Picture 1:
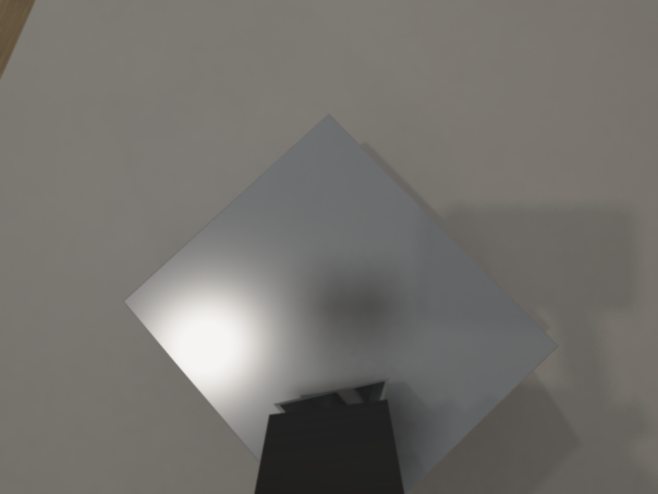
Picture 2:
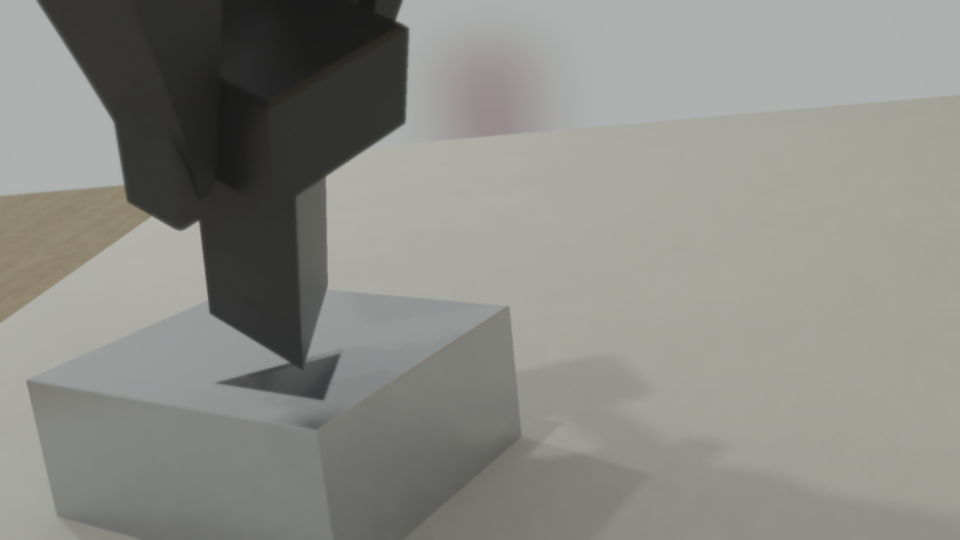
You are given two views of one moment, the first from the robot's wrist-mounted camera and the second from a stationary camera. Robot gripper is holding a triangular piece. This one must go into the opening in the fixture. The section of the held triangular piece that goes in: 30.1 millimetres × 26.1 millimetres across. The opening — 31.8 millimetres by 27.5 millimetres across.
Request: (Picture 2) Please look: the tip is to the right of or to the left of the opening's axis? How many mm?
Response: 1 mm left

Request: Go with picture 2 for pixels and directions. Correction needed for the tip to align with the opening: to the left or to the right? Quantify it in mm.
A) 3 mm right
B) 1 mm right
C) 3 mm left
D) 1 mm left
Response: B

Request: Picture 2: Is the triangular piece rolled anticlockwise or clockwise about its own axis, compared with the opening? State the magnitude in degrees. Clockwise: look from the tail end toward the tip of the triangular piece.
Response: 4.7° clockwise

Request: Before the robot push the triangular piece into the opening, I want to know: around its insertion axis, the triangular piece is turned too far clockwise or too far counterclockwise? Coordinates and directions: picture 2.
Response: Too far clockwise

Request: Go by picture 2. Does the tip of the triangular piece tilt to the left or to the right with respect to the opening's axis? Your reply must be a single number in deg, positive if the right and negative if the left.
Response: -4.0

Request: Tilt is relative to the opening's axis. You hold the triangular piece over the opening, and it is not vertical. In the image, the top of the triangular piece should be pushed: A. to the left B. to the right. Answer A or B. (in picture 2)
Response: A

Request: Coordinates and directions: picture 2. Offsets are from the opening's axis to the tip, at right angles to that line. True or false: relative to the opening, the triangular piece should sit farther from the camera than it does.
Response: False

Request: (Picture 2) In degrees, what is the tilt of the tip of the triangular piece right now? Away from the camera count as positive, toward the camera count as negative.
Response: +26.1°
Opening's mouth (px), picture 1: (339, 425)
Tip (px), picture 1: (333, 434)
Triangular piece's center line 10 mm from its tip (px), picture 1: (333, 464)
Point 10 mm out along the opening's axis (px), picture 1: (338, 435)
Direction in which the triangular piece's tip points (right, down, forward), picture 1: [0.00, -0.33, 0.95]
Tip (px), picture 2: (280, 321)
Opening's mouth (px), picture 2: (294, 376)
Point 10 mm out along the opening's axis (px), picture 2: (288, 338)
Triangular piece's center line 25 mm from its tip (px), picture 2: (275, 242)
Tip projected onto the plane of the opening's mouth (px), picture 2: (288, 375)
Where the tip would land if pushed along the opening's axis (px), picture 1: (335, 421)

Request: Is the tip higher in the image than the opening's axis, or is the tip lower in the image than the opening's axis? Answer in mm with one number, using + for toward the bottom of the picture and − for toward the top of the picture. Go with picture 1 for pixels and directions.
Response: -1

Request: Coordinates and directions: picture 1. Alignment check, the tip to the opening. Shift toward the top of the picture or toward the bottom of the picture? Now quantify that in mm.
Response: 1 mm down
